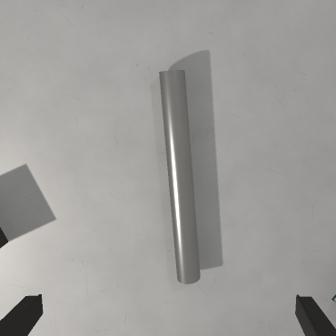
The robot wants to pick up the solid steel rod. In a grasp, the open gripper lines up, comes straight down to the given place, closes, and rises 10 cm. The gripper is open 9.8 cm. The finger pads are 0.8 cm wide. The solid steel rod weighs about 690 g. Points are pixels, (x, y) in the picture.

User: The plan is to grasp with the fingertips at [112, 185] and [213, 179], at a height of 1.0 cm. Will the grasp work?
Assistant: Yes.
